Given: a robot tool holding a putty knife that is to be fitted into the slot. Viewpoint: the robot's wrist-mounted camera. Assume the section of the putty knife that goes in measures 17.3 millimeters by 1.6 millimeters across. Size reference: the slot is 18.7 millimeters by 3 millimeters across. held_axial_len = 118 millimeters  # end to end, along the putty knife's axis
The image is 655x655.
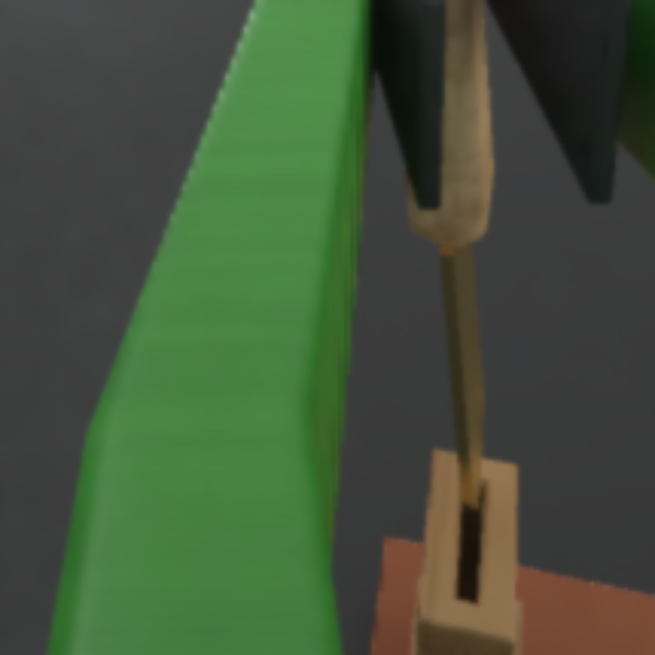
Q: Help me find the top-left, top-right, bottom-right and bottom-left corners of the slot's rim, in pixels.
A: (462, 477), (484, 482), (478, 601), (455, 595)
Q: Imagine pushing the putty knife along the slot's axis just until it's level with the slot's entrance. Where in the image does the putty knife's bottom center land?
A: (476, 496)
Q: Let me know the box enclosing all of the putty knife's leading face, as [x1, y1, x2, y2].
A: [471, 469, 481, 509]
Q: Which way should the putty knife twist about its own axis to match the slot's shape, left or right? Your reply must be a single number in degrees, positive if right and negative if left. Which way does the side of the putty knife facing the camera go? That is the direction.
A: 2
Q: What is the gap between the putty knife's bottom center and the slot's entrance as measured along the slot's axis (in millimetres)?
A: 1.5 mm
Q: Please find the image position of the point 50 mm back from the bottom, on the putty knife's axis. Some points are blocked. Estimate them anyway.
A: (453, 207)
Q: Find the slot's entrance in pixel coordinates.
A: (470, 536)
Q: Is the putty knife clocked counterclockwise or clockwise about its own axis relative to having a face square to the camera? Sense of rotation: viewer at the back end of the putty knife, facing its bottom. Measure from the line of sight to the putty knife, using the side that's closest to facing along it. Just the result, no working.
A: Clockwise
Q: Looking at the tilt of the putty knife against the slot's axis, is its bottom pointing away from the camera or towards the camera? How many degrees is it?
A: Away, 3°
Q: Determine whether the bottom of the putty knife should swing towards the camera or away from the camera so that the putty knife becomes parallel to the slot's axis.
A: Towards
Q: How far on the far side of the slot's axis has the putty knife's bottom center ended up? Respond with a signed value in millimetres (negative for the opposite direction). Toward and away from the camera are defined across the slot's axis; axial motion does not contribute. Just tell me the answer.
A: 6.6
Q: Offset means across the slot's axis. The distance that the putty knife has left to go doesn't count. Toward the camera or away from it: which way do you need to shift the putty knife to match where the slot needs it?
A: Toward
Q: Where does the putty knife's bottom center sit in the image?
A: (476, 488)
